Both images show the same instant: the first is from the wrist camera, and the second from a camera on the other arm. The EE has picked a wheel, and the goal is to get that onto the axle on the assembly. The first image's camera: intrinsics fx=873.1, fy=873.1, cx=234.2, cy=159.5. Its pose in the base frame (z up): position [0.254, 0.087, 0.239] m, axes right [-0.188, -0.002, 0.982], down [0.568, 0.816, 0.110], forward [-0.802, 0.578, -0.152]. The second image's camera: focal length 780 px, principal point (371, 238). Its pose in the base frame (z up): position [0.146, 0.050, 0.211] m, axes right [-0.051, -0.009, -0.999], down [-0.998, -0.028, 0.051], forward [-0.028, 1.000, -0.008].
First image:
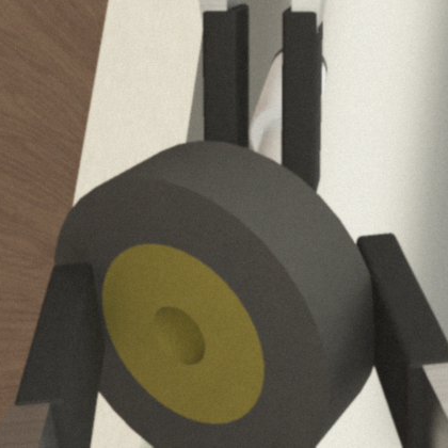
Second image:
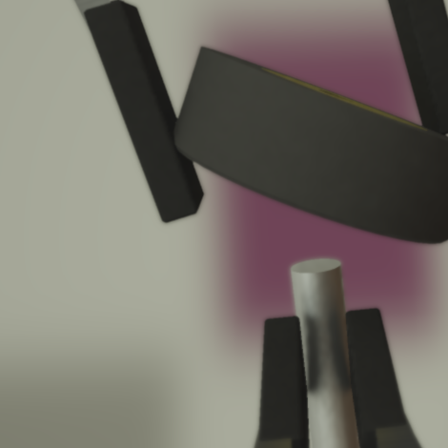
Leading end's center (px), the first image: (239, 285)
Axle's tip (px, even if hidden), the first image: (255, 240)
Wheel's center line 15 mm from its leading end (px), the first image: (184, 331)
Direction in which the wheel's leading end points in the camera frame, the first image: [0.56, -0.35, 0.76]
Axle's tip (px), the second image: (315, 265)
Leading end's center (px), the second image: (313, 189)
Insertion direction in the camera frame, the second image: [0.09, 0.97, 0.24]
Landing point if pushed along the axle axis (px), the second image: (321, 262)
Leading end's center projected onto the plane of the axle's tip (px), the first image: (249, 246)

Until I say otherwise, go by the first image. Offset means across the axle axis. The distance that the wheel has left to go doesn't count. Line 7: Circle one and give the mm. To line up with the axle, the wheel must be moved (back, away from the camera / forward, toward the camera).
Forward, toward the camera, 2 mm

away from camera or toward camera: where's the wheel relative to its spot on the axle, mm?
away from camera, 2 mm

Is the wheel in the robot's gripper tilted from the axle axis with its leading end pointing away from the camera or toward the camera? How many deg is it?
Toward, 7.6 deg

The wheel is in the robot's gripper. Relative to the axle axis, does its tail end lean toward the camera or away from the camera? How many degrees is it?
Away, 7.6 deg

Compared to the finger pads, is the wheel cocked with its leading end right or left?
Right

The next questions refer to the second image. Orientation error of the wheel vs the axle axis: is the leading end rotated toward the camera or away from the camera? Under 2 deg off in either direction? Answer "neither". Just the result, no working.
neither

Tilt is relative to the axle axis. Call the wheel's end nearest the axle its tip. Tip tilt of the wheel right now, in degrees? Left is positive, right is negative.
+25.7°
